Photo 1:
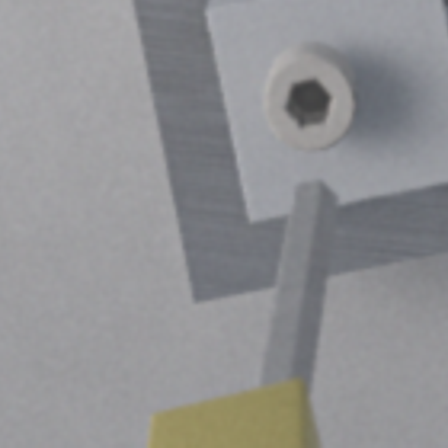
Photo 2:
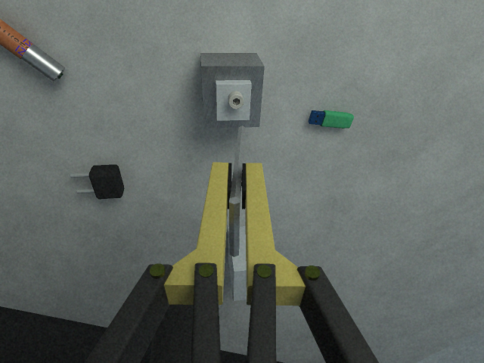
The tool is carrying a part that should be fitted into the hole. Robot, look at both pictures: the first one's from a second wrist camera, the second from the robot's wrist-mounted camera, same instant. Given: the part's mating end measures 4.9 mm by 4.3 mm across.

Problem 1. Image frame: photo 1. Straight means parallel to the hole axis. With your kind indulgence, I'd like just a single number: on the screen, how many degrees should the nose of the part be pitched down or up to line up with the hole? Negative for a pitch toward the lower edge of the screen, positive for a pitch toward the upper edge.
-10°

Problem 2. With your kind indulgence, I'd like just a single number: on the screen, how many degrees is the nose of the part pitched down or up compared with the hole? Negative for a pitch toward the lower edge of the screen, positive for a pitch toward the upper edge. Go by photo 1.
+10°

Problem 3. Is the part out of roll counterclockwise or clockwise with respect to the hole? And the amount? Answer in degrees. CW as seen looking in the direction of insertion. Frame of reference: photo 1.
counterclockwise, 1 degree

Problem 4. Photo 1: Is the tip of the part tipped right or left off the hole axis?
right

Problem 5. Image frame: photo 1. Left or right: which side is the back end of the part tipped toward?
Left
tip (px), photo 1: [315, 200]
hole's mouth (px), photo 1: [309, 103]
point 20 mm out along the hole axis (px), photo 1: [301, 153]
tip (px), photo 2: [242, 129]
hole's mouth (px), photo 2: [236, 102]
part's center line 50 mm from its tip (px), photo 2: [238, 170]
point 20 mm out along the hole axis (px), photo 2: [239, 114]
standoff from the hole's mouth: 36 mm
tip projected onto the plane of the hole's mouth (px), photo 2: [235, 104]
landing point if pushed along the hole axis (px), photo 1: [328, 103]
